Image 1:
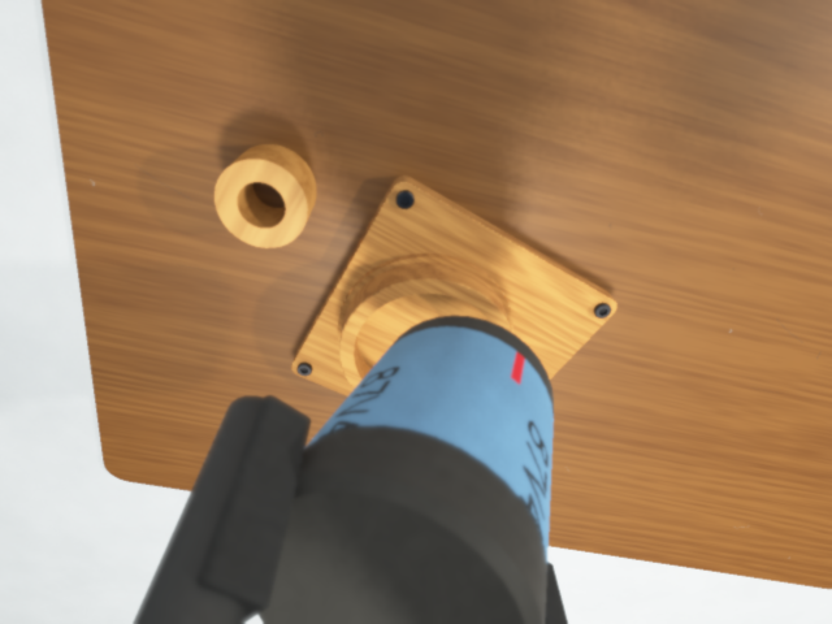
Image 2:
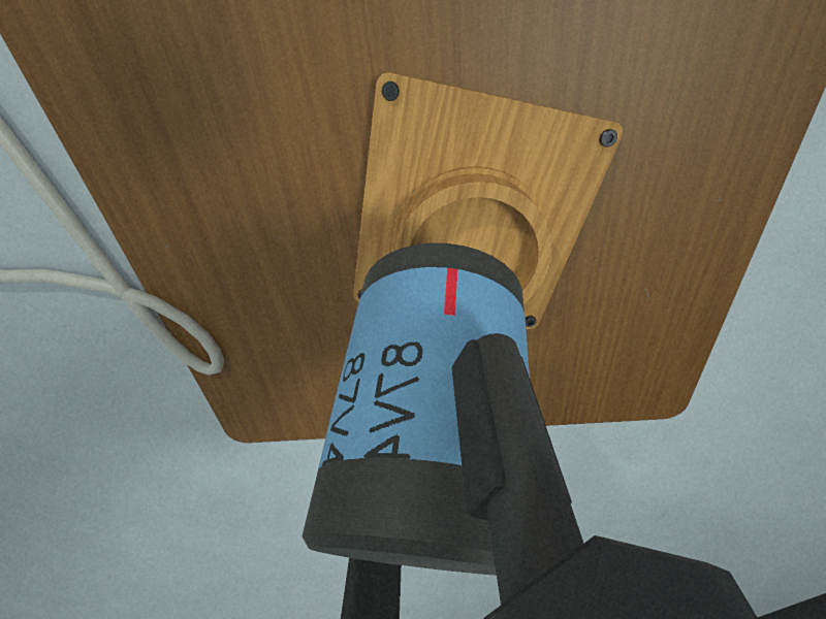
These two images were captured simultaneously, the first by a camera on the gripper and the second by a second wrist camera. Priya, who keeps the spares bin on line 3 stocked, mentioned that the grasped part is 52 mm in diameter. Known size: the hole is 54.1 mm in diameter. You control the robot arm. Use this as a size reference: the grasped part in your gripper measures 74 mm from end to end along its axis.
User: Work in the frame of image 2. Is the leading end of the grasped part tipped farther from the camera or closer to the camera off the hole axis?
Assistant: closer
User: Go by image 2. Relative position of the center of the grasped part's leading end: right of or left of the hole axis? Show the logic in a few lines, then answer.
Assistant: Leading end at x=441, y=295, hole at x=472, y=261
Gap along the axis ≈ 34.9 mm
Pushed straight in, it lands at x=437, y=251
Its miss has a component of 32.5 px left
Scale that way ≈ 2.44 px/mm
Offset = 32.5 / 2.44 = 13.3 mm
So: left
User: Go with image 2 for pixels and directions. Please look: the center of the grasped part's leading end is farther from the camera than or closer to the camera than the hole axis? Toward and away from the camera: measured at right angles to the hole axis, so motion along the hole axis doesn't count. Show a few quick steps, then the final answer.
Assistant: Image 2: leading end at x=441, y=295, hole at x=472, y=261
Image 1: leading end at x=463, y=395, hole at x=426, y=356
Let g be the gap along the axis, d the offset away from image 2's camera, and s the offset to the right in image 2
s ≈ -13.3 mm
In image 2 it looks 8.2 mm out along the axis: 0.46 g + 0.88 d + 0.08 s = 8.2
In image 1 it looks 12.2 mm out along the axis: 0.61 g - 0.15 d + 0.78 s = 12.2
Solving: g = 35.1 mm, d = -7.8 mm
So: closer
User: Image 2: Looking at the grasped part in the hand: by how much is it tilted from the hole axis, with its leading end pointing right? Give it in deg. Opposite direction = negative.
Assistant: 10
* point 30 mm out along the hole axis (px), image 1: x=429, y=413
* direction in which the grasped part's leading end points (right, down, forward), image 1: [0.29, -0.34, 0.89]
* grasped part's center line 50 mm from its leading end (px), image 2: x=429, y=449
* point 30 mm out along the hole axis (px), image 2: x=482, y=300
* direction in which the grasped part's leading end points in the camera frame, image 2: [0.10, -0.80, 0.59]
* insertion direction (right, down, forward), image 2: [0.00, -0.55, 0.84]
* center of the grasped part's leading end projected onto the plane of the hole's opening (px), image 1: x=453, y=329
